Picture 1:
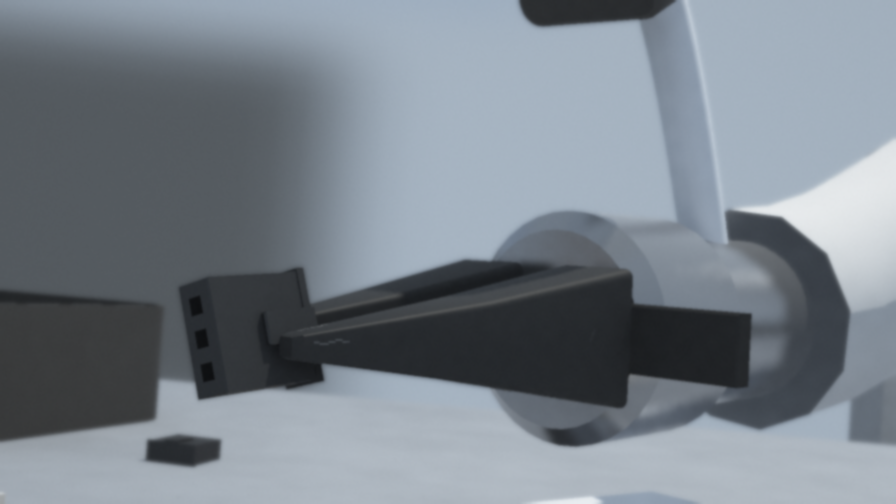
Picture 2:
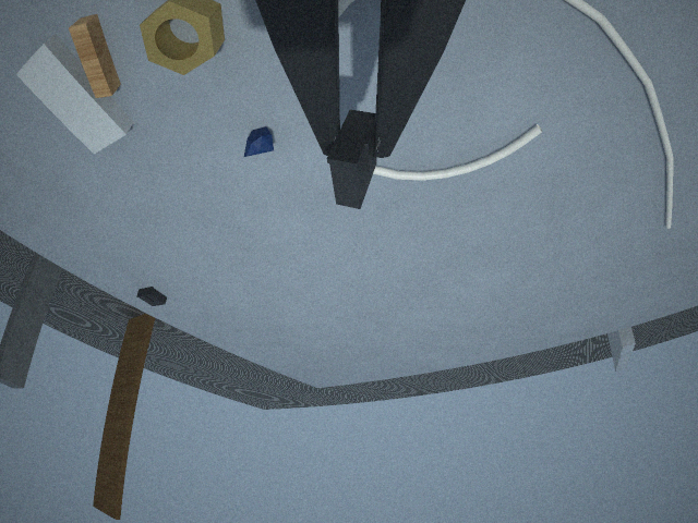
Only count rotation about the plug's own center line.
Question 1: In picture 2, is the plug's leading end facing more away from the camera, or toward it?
away
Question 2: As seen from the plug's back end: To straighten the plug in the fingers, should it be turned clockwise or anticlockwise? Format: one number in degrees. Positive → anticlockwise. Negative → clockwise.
15.7
